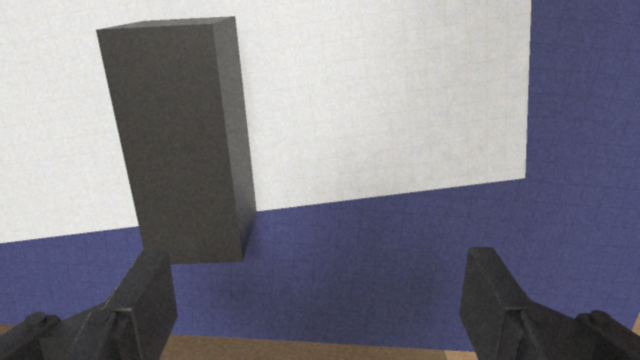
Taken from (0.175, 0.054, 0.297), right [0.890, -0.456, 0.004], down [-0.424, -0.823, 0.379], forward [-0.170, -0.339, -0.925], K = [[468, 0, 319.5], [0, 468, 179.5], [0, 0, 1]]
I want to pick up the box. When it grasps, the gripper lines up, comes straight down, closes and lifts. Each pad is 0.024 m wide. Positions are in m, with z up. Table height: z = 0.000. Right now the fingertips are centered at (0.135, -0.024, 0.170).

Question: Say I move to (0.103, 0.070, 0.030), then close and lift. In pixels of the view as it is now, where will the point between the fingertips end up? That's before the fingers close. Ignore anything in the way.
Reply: (186, 26)

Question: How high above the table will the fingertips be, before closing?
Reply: 0.030 m

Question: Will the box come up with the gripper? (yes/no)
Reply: yes

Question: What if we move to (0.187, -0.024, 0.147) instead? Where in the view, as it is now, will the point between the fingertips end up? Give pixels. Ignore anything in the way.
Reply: (451, 187)

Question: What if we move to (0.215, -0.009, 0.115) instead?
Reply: (482, 93)

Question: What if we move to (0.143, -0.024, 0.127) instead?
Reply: (336, 212)

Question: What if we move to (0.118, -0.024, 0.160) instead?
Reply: (275, 285)

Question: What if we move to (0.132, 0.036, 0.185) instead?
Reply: (201, 143)

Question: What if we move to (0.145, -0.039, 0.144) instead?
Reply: (361, 263)

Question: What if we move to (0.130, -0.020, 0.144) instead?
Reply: (302, 240)

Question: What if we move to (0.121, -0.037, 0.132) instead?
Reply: (303, 267)
